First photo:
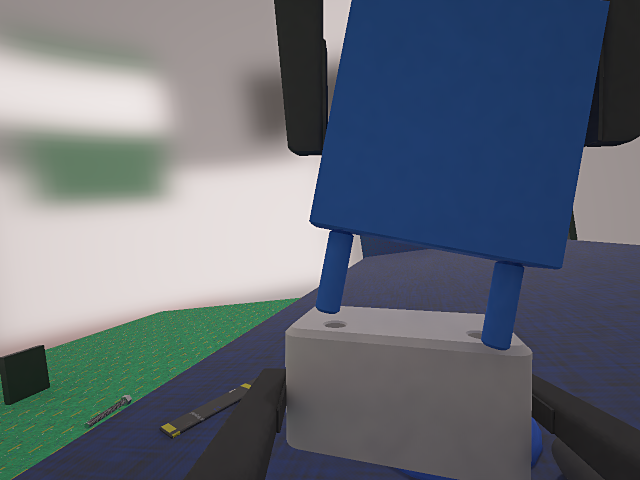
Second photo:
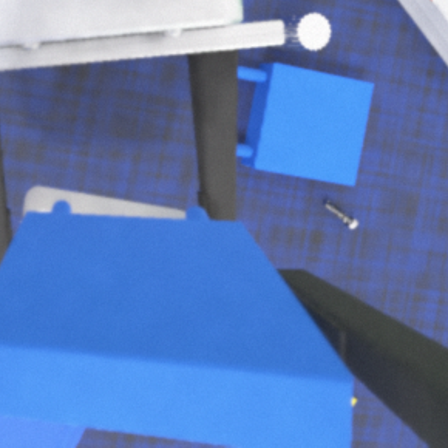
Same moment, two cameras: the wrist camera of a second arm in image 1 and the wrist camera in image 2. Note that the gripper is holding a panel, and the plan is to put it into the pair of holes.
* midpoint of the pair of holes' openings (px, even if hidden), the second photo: (120, 252)
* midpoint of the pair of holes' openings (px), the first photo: (403, 329)
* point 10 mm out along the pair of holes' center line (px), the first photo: (403, 284)

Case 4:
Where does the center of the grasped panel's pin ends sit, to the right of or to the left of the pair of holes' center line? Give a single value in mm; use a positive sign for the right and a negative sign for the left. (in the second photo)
0.8
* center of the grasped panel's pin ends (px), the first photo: (408, 328)
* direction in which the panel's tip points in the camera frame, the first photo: [-0.19, 0.98, -0.02]

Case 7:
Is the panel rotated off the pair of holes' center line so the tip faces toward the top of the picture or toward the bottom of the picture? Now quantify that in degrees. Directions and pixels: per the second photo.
3.5 degrees up

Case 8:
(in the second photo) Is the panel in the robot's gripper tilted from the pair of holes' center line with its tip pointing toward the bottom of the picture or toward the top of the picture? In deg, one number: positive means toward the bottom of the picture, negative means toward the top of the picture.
-3.5
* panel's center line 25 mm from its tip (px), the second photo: (131, 257)
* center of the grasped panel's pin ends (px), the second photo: (127, 211)

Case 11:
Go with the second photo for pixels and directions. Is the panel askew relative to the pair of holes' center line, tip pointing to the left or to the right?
right

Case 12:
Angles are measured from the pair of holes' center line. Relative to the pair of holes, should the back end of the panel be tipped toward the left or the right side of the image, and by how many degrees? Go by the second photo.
Toward the right side, 11.0 degrees
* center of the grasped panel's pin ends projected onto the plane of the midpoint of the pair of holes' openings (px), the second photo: (123, 207)

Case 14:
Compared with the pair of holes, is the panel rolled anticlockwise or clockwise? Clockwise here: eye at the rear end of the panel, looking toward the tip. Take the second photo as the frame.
anticlockwise

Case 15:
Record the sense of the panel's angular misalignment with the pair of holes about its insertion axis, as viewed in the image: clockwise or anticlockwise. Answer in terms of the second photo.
anticlockwise
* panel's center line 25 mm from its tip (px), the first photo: (432, 197)
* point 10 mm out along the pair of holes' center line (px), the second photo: (130, 268)
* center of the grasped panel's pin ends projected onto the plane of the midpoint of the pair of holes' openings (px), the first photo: (408, 347)

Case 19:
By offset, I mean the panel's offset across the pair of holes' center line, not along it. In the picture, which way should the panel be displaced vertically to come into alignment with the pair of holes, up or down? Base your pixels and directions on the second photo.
Down

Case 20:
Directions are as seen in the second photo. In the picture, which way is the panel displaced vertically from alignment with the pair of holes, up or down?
Up

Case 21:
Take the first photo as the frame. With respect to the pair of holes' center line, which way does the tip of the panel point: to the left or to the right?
left

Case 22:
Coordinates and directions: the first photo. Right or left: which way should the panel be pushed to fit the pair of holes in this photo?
It should be pushed to the left.

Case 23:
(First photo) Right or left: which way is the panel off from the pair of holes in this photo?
It's off to the right.

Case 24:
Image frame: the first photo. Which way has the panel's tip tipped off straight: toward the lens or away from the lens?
Toward the lens, by 5.3°.

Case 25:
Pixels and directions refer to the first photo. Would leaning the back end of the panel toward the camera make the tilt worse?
No
